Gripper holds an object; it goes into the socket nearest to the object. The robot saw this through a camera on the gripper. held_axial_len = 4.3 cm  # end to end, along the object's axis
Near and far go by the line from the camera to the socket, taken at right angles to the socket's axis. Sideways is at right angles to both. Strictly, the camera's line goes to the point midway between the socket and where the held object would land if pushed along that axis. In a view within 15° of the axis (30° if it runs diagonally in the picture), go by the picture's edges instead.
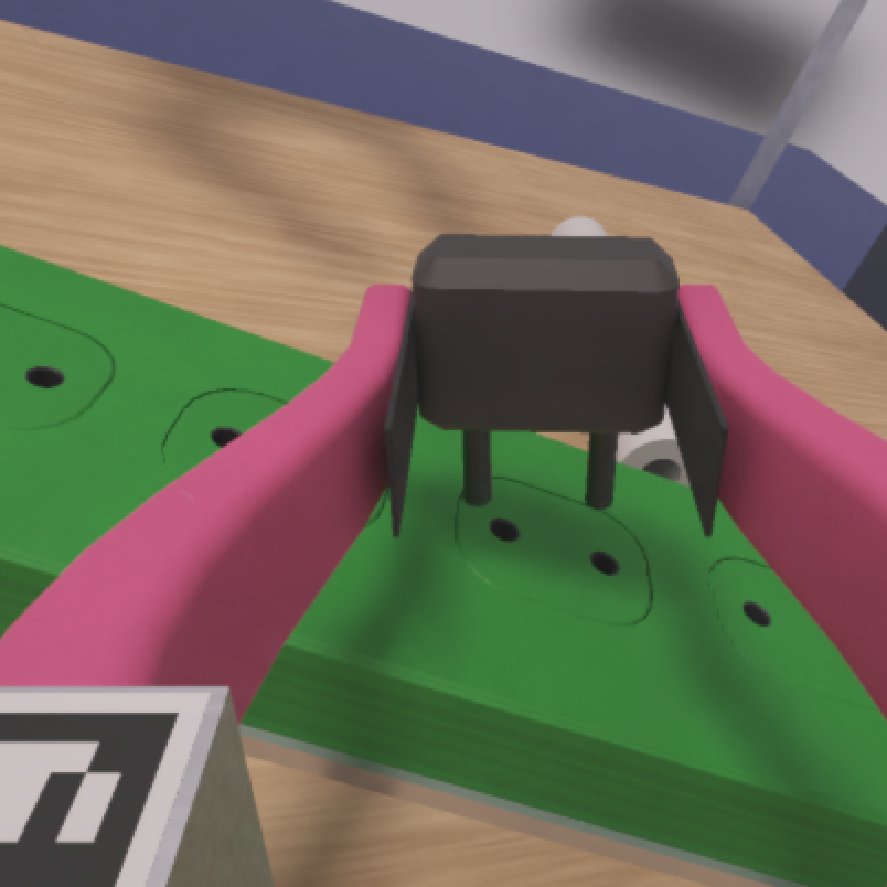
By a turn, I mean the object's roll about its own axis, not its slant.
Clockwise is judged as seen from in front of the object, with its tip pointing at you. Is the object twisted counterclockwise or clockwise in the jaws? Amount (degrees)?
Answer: 2° counterclockwise
